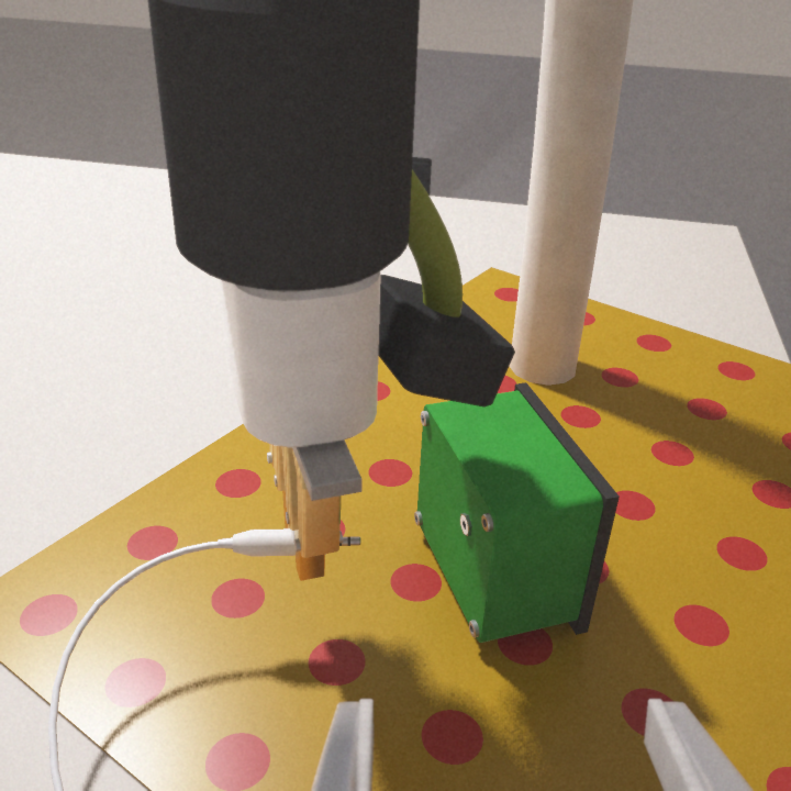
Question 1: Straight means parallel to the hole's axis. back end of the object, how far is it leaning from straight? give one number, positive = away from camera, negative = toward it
+13°
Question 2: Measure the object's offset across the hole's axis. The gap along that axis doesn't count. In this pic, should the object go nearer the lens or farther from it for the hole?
Nearer
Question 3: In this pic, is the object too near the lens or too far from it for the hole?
Too far
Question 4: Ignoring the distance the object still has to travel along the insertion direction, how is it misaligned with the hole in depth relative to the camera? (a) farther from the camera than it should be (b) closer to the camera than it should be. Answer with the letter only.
a
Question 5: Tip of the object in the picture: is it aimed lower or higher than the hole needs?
lower
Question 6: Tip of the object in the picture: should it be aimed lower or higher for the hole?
higher
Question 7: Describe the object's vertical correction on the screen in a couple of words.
Move it down
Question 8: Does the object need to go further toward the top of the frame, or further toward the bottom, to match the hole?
Further toward the bottom
